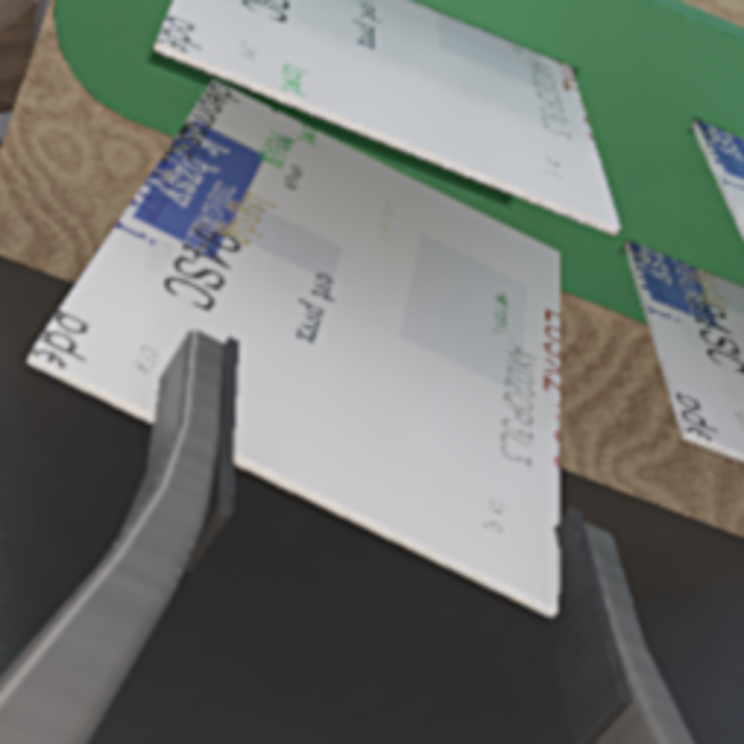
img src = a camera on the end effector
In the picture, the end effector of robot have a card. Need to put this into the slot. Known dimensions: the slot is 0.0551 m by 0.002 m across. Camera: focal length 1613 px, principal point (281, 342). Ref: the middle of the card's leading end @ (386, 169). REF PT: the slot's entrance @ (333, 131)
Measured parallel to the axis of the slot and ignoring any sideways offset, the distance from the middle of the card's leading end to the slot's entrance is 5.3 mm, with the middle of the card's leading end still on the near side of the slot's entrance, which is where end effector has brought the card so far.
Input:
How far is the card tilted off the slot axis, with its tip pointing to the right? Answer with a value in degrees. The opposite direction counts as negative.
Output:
6
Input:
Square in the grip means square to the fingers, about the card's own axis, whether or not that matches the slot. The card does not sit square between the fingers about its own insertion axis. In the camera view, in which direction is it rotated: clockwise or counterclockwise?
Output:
Counterclockwise
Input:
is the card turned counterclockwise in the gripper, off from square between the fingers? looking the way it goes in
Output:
yes
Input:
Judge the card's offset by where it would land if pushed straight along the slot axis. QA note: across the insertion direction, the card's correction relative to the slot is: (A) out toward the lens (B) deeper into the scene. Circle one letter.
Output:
A
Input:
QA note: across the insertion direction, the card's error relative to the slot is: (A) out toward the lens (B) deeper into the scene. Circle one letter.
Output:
B
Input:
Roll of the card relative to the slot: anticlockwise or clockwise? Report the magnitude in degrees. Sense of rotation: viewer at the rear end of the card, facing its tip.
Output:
3° clockwise
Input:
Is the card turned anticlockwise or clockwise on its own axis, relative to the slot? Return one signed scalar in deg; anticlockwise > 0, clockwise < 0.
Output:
-3
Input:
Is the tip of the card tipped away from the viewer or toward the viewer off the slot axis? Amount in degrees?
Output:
2° away
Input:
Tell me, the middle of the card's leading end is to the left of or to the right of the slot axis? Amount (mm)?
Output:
7.7 mm right
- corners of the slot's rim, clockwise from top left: (155, 52), (511, 195), (505, 207), (150, 65)
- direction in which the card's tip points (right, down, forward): [0.16, -0.44, 0.89]
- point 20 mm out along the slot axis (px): (328, 186)
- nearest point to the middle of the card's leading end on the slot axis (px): (332, 145)
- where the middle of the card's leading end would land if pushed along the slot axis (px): (386, 155)
